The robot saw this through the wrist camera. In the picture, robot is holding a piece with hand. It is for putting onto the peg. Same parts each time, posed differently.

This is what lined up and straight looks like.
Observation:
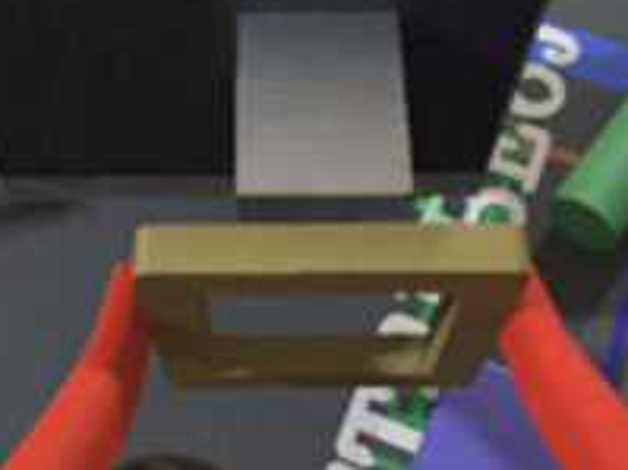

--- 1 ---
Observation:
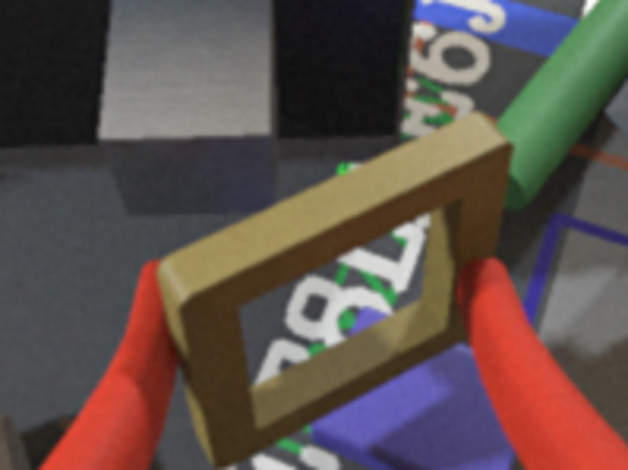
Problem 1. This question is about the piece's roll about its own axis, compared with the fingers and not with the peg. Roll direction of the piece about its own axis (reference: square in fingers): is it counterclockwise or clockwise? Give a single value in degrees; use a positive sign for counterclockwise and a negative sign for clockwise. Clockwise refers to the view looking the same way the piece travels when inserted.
3.0
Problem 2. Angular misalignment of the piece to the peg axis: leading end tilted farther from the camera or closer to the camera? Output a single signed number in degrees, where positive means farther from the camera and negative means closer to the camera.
12.4
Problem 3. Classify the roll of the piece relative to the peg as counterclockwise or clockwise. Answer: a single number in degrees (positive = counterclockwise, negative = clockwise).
-2.4
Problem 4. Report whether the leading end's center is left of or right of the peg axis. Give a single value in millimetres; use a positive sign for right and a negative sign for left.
19
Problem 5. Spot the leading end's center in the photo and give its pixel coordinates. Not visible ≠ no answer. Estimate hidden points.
(330, 285)
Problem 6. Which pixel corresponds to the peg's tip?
(194, 178)
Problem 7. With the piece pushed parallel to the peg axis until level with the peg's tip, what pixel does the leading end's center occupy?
(326, 182)
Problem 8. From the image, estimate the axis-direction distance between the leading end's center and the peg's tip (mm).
16 mm

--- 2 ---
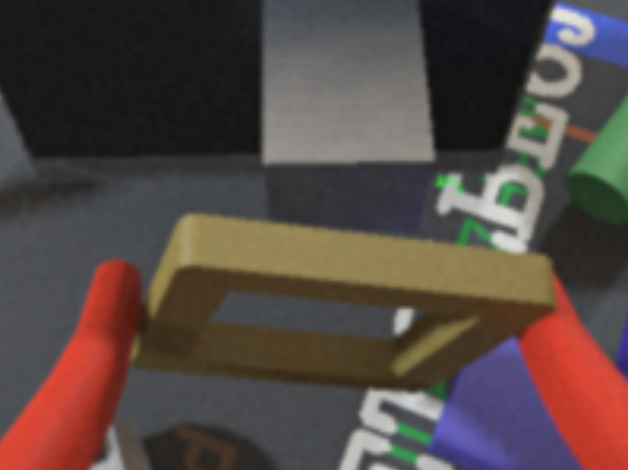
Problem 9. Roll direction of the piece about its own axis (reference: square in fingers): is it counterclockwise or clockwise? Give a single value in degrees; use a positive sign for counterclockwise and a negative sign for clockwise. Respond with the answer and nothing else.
-14.3
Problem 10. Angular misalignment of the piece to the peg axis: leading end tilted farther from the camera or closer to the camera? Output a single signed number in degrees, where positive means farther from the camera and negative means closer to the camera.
-2.2
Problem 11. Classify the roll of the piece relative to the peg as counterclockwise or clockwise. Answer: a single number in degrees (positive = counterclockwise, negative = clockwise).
-15.4
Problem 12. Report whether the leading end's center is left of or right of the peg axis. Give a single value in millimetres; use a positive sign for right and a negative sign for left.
-4
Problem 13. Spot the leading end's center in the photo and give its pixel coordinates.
(321, 296)
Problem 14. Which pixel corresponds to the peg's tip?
(345, 199)
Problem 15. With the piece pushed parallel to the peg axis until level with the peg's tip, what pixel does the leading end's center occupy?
(317, 191)
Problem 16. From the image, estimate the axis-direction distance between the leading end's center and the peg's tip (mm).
16 mm

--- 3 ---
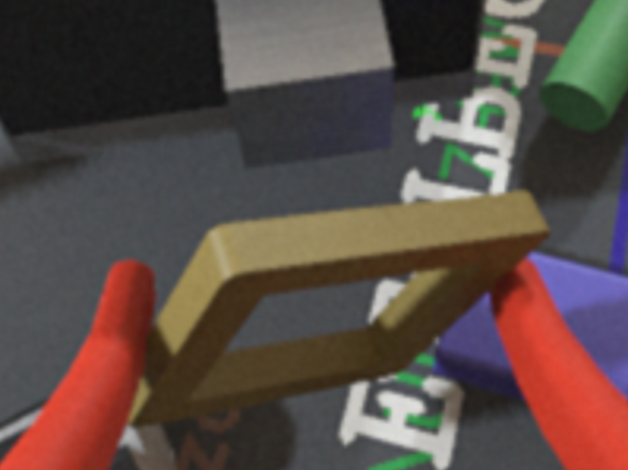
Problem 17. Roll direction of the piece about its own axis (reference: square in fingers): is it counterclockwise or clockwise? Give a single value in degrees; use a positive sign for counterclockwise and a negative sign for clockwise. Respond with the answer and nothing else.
-21.6
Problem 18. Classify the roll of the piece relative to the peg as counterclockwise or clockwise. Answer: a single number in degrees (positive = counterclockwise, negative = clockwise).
-26.4
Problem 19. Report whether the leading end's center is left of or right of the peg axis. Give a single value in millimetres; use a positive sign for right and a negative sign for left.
-4
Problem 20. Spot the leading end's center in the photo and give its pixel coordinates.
(315, 293)
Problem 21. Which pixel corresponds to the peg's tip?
(313, 121)
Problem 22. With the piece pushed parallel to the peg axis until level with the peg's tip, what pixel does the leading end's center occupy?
(292, 133)
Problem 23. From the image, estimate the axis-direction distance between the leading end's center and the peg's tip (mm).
26 mm

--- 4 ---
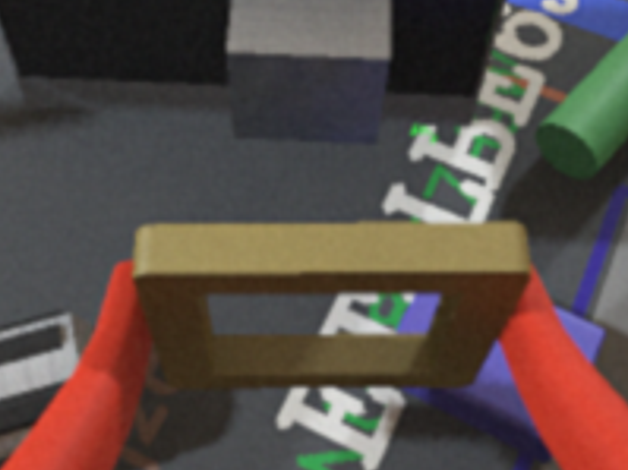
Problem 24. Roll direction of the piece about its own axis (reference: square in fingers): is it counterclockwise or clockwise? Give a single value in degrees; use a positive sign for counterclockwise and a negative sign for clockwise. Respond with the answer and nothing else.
0.0
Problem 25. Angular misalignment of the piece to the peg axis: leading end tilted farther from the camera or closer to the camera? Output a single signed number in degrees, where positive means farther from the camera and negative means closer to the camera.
-2.3
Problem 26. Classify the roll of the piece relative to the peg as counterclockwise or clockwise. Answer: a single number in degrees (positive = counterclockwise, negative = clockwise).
0.0
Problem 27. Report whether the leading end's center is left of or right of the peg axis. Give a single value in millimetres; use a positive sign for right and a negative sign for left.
4
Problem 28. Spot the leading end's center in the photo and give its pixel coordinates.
(323, 294)
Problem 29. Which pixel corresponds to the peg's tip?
(306, 100)
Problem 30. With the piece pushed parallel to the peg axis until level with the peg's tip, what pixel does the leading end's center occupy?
(330, 107)
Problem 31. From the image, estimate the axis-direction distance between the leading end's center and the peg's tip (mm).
31 mm

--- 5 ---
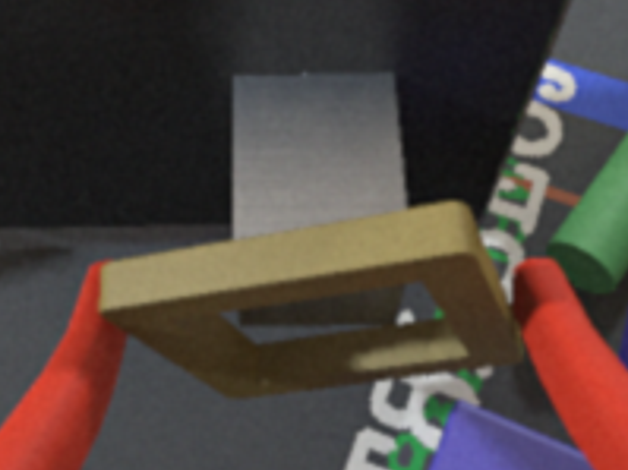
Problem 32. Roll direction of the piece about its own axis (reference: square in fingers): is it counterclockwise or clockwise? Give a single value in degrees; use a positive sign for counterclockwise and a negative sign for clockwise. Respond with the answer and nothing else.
18.9
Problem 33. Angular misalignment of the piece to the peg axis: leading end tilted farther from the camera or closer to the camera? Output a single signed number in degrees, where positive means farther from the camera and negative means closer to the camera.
-0.6
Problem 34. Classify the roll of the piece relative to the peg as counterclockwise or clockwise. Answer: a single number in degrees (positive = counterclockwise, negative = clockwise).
18.9
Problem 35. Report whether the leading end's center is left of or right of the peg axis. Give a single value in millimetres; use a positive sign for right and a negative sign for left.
1
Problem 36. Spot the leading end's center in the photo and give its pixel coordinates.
(326, 295)
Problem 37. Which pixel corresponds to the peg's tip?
(319, 298)
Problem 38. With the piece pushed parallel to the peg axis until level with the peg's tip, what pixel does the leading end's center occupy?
(325, 289)
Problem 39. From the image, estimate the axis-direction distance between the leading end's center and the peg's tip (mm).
1 mm

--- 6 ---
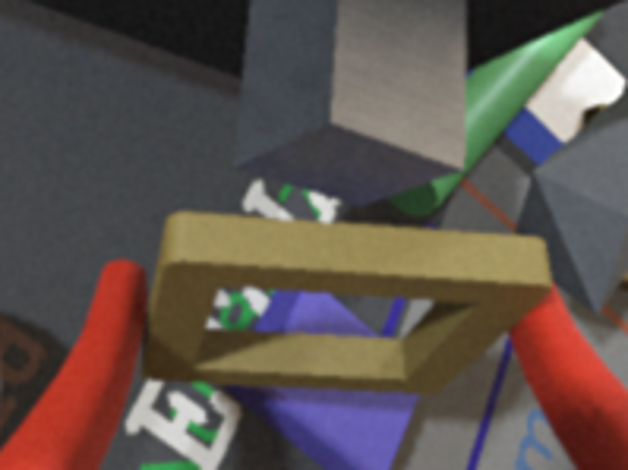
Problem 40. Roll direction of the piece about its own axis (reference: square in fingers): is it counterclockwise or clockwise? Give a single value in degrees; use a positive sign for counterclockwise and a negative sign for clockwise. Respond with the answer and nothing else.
-10.5
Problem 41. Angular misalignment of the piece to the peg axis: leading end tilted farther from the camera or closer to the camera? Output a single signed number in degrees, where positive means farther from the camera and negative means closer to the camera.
7.3
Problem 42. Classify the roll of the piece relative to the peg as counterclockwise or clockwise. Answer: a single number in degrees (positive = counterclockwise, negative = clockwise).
24.6
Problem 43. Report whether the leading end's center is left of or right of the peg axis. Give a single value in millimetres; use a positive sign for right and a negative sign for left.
-2
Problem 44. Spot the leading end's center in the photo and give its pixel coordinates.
(322, 294)
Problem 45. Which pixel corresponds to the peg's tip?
(346, 168)
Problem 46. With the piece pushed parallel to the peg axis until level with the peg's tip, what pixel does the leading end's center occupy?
(329, 172)
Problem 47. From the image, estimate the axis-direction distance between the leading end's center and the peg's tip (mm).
18 mm

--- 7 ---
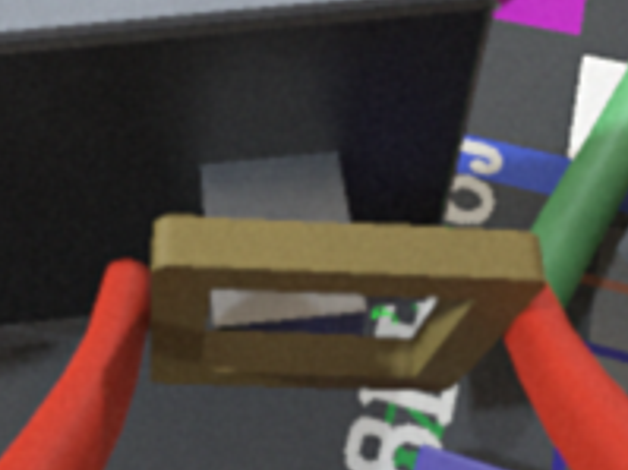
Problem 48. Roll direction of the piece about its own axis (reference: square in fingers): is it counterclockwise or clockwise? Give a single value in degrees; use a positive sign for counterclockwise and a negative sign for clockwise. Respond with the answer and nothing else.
-6.9
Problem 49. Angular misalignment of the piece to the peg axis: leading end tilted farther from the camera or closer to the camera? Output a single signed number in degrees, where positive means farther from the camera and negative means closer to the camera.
-5.6
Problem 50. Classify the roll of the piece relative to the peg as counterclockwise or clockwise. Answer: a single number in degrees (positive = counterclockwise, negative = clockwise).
-6.9
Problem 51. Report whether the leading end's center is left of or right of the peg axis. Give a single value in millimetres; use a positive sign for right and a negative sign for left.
6
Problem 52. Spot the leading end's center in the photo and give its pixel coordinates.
(322, 294)
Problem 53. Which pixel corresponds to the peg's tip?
(290, 350)
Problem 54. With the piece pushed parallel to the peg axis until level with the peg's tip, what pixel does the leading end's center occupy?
(317, 264)
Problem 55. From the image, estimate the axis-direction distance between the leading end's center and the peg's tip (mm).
5 mm
